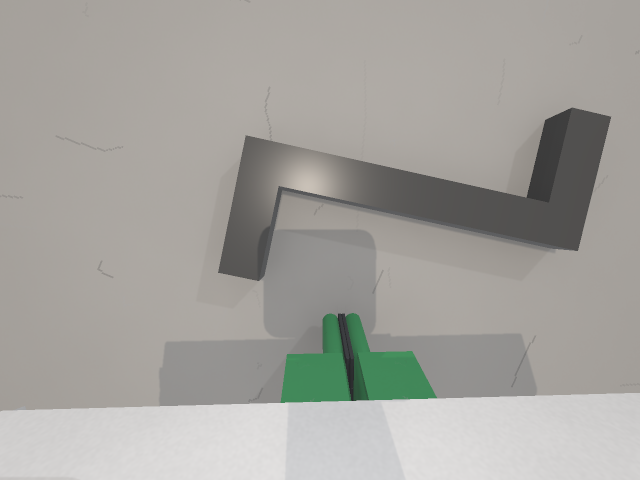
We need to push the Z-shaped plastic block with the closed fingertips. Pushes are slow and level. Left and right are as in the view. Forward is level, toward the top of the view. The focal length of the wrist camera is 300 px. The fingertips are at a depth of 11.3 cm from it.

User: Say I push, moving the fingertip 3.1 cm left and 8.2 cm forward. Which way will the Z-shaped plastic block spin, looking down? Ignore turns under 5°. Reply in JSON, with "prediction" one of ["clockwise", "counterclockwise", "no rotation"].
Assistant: {"prediction": "clockwise"}

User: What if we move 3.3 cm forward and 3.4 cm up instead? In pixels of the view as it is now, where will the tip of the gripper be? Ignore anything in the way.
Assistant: [354, 255]
